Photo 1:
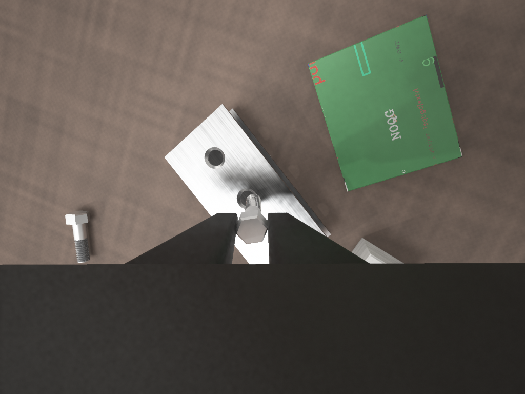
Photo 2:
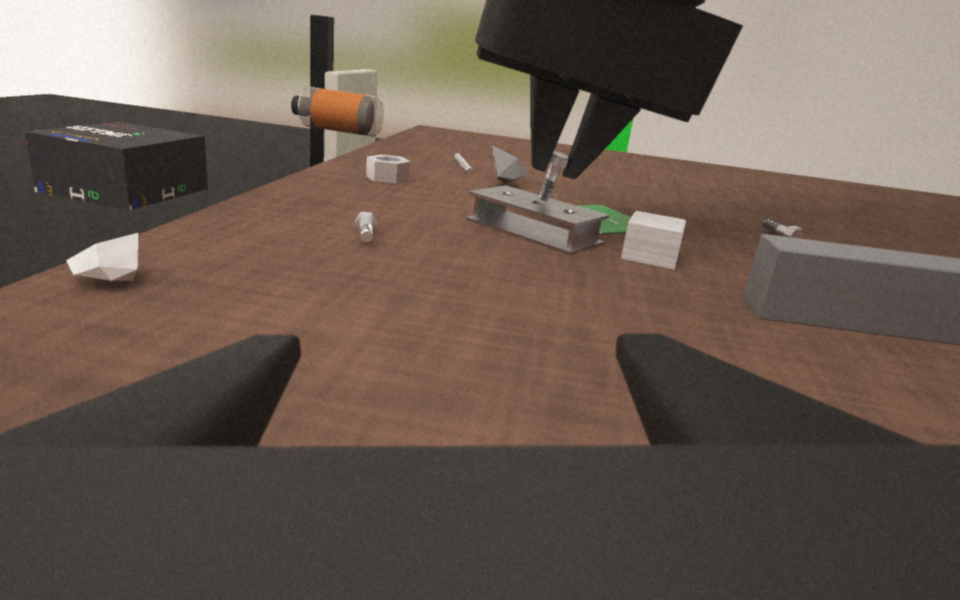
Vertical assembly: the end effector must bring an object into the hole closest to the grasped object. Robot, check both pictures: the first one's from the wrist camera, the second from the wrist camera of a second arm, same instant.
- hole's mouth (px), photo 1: (247,199)
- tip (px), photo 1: (253,200)
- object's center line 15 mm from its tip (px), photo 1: (252,216)
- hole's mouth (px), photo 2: (537,202)
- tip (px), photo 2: (543,199)
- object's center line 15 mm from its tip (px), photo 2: (553,174)
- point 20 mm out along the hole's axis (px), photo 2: (542,165)
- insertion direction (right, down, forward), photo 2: [-0.10, 0.92, 0.38]
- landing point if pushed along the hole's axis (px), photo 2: (542,202)
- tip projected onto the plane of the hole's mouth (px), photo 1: (254,199)
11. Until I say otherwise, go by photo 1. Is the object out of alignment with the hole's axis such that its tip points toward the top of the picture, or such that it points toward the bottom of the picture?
up
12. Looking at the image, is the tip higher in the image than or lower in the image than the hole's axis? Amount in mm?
0.1 mm lower
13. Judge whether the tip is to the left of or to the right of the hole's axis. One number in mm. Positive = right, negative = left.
3.1
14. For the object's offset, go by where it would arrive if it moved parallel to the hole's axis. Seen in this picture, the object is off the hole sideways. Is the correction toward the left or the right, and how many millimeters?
Toward the left, 3.1 mm
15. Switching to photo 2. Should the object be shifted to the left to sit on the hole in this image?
Yes
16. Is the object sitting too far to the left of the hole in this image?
No
